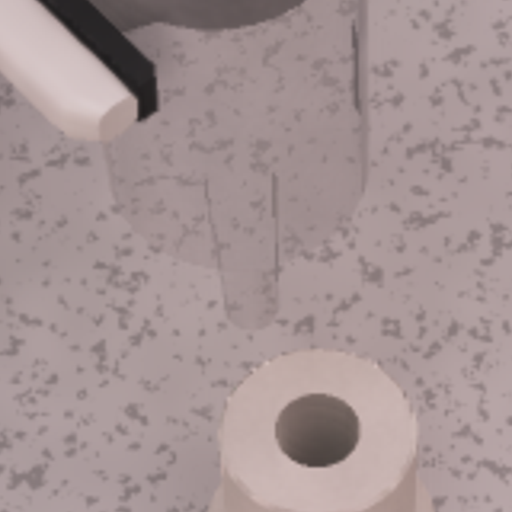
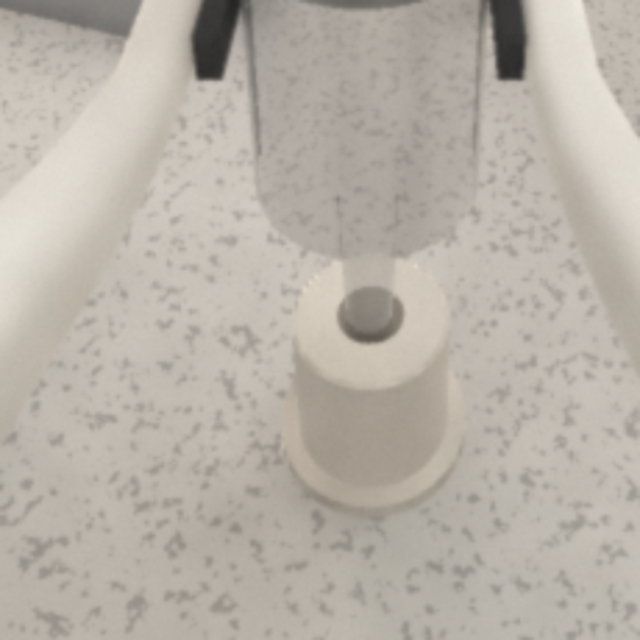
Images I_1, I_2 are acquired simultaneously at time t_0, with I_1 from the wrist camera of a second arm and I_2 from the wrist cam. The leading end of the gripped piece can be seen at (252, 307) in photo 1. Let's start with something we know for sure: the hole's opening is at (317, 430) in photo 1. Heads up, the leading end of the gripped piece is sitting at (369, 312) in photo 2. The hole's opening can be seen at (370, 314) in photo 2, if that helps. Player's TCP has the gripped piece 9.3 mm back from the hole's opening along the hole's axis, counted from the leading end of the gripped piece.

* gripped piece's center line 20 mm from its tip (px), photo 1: (236, 140)
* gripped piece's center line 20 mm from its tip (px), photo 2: (367, 152)
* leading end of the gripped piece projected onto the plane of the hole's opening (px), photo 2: (371, 378)
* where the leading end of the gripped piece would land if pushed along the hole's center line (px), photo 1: (257, 375)
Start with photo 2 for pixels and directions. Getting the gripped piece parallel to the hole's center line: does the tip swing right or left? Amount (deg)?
1° right
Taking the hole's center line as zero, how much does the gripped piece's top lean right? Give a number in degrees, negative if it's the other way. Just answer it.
1
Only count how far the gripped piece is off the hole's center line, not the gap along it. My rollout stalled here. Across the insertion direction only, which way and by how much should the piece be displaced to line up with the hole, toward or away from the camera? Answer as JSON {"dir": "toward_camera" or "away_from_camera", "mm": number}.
{"dir": "away_from_camera", "mm": 7.3}
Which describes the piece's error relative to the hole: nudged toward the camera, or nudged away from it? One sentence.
It's nudged toward the camera.
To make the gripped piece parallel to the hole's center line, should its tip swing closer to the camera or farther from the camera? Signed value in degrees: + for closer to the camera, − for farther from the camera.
0
